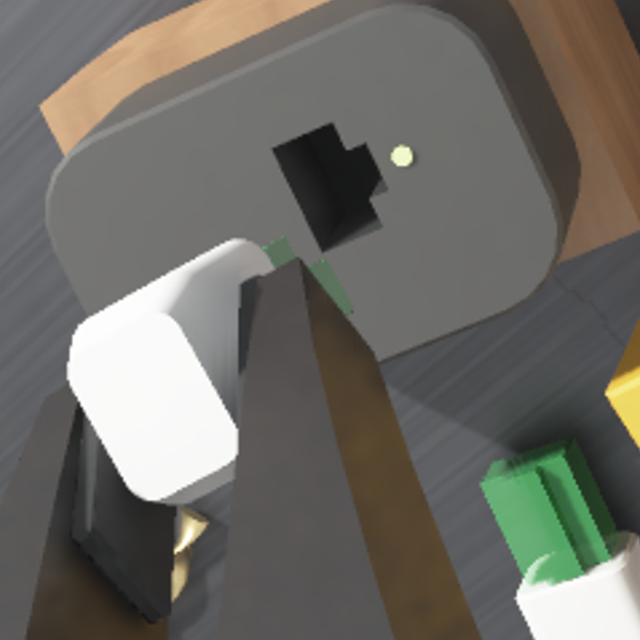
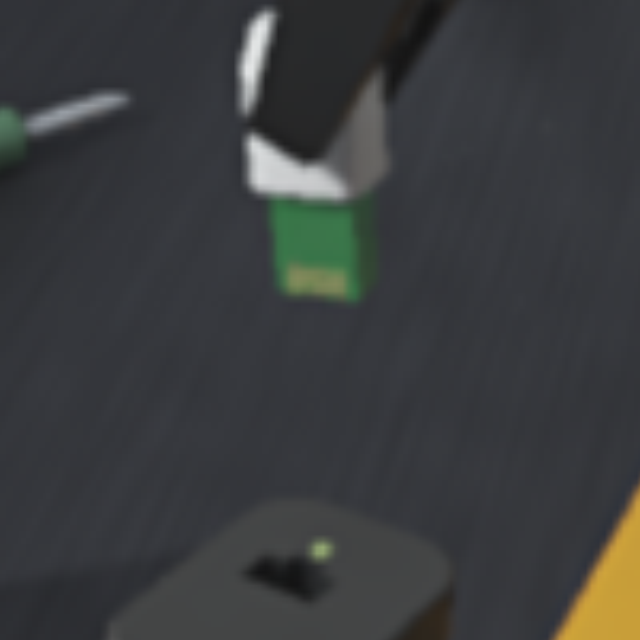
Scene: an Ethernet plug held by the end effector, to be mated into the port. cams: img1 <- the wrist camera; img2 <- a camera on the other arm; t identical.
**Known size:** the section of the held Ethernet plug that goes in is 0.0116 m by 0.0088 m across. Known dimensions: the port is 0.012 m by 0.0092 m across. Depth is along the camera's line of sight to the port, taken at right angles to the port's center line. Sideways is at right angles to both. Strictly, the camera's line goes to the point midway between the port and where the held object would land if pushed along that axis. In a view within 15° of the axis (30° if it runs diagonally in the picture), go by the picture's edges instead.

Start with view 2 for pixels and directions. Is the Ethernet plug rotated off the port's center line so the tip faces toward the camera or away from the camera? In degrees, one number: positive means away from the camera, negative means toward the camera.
-4
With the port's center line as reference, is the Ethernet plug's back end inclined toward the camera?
No
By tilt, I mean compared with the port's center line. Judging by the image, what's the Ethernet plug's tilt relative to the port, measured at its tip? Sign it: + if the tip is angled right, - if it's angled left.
8°
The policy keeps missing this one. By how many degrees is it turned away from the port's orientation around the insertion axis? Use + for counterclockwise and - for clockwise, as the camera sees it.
6°
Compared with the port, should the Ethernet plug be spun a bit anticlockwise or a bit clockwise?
clockwise
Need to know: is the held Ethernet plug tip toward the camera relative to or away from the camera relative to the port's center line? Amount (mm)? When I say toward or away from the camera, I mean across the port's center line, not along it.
Away, 3 mm
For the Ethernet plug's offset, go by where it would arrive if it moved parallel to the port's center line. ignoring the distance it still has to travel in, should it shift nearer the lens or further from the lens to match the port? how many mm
nearer the lens, 3 mm
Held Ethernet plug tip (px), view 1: [286, 313]
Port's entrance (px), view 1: [327, 188]
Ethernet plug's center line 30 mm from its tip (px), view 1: [183, 385]
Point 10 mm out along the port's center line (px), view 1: [309, 215]
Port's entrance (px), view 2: [289, 578]
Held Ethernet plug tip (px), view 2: [328, 287]
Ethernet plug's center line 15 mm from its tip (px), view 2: [320, 181]
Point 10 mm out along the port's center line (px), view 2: [293, 518]
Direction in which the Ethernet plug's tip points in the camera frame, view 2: [0.08, 0.91, 0.40]
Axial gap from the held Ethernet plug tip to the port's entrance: 44 mm
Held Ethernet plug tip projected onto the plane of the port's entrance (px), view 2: [308, 566]
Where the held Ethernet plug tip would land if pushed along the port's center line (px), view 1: [367, 176]
